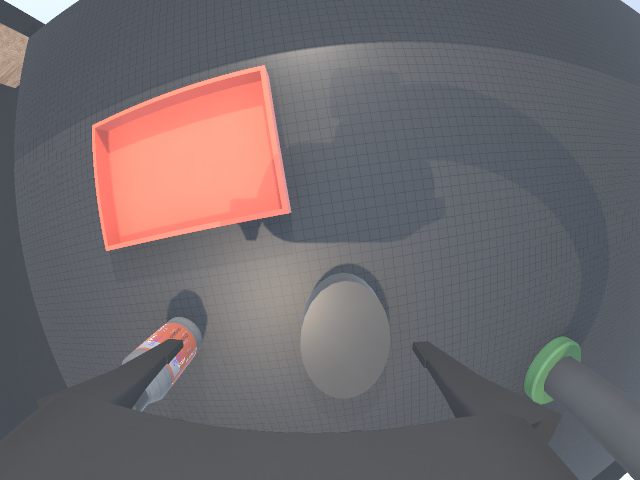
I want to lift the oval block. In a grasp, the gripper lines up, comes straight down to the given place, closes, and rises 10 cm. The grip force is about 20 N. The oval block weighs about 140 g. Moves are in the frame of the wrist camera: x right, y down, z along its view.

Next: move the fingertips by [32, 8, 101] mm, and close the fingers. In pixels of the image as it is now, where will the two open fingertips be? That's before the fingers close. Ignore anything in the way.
[277, 312] and [411, 309]

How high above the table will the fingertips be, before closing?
16 mm

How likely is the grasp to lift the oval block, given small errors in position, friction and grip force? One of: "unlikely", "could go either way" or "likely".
likely

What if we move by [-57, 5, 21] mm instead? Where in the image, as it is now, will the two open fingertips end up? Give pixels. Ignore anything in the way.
[120, 329] and [292, 343]

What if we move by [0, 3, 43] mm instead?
[213, 325] and [390, 325]

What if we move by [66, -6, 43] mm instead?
[320, 314] and [484, 305]

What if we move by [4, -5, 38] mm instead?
[215, 314] and [400, 314]

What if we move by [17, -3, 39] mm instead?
[237, 319] and [420, 317]

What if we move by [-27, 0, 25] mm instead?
[162, 324] and [349, 331]

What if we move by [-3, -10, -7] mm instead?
[169, 325] and [412, 329]

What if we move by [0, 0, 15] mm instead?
[195, 334] and [404, 335]
